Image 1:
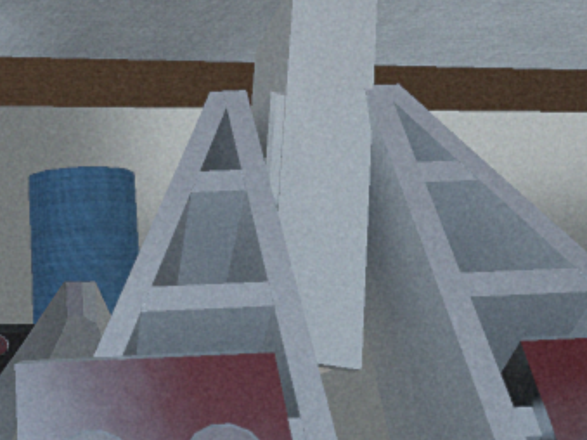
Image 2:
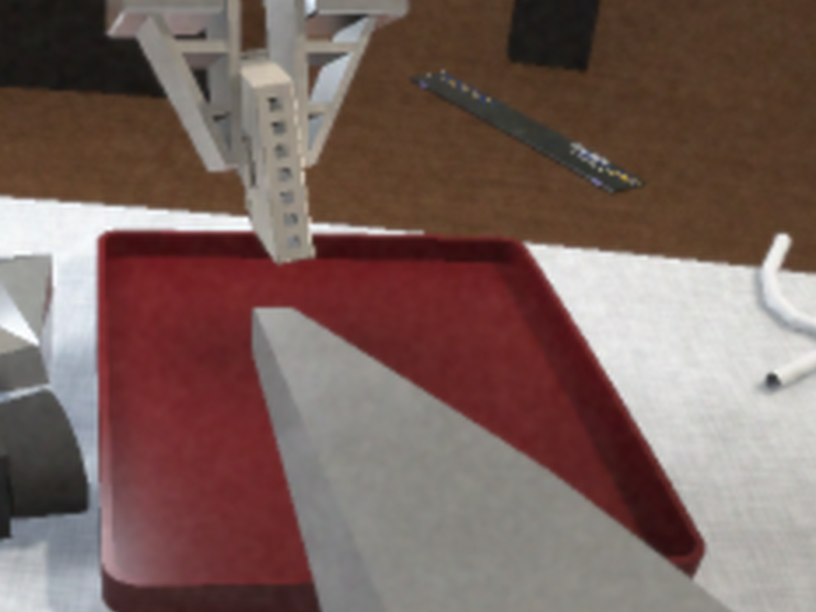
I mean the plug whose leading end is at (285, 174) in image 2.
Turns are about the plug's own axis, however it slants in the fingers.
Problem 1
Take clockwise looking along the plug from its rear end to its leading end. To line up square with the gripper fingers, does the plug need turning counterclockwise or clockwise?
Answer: Counterclockwise
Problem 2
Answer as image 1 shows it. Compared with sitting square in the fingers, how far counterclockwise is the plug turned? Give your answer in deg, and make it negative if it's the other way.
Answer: -11
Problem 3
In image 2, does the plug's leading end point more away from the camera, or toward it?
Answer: Toward
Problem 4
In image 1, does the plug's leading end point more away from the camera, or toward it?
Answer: Away
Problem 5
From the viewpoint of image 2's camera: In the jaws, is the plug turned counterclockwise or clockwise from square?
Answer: Counterclockwise
